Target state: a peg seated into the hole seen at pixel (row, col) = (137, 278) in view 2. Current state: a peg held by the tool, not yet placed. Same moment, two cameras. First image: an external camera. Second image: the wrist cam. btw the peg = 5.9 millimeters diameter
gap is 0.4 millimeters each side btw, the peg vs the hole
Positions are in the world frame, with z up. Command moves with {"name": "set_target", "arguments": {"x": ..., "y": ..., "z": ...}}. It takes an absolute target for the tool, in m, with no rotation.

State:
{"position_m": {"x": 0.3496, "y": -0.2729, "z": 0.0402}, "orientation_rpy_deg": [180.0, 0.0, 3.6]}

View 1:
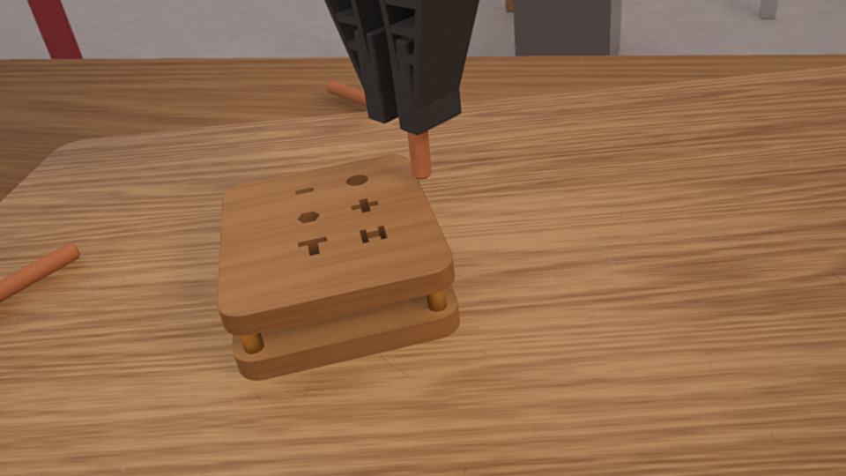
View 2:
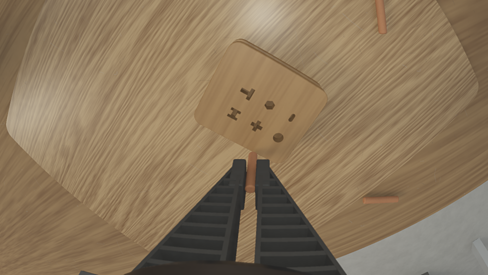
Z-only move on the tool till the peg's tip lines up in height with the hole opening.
{"name": "set_target", "arguments": {"x": 0.3496, "y": -0.2729, "z": 0.0389}}
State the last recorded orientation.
[180.0, 0.0, 3.6]
